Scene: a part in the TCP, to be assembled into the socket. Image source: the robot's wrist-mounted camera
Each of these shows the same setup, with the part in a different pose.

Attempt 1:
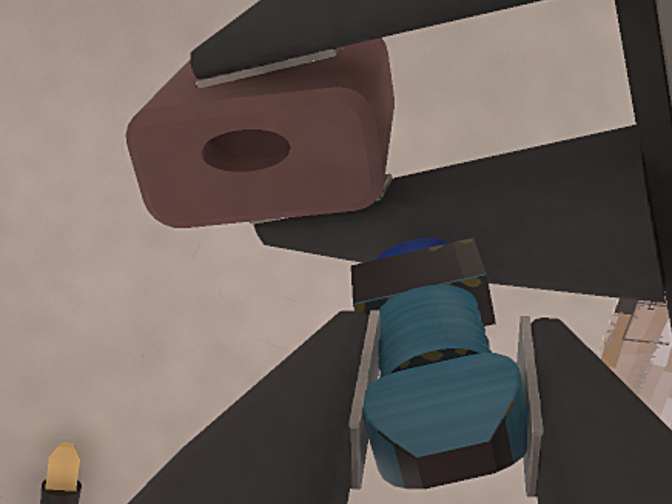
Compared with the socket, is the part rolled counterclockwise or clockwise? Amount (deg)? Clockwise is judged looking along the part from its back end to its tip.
counterclockwise, 5 deg

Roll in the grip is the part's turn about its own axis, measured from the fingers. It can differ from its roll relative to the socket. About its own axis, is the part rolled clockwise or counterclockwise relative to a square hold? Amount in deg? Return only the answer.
counterclockwise, 12 deg

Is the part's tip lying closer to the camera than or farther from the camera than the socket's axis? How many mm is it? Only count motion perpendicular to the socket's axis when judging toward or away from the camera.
farther, 8.3 mm

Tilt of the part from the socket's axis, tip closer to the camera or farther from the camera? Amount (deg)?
farther, 2 deg

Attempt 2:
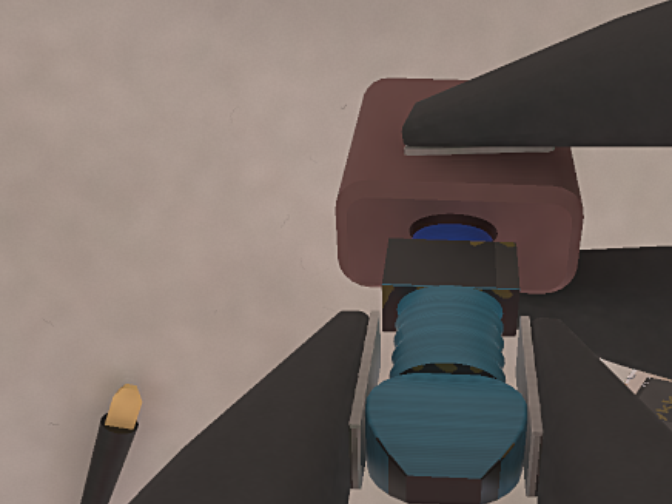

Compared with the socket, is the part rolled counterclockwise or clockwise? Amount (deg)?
0 deg

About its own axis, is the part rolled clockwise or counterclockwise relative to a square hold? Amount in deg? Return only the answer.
0 deg

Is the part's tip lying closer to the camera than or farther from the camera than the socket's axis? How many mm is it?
0.0 mm

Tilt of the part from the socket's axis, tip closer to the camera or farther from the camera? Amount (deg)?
0 deg

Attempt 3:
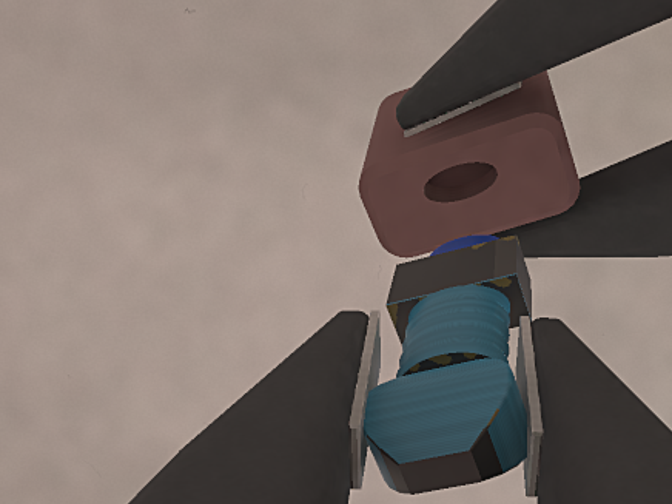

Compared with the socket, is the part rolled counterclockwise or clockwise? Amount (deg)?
clockwise, 1 deg

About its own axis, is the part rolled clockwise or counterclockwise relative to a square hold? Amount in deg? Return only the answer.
counterclockwise, 19 deg

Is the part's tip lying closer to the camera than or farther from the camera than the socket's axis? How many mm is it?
farther, 1.5 mm

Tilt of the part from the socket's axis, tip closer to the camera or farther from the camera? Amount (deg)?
0 deg

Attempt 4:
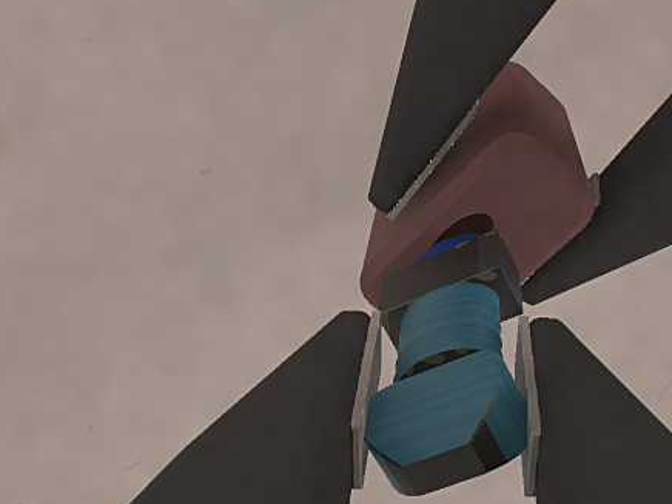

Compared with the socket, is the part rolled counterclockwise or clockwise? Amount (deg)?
clockwise, 22 deg

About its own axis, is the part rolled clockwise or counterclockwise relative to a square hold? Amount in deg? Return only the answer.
counterclockwise, 27 deg

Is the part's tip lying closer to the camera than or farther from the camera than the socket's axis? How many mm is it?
farther, 1.3 mm

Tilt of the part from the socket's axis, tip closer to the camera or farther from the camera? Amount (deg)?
0 deg
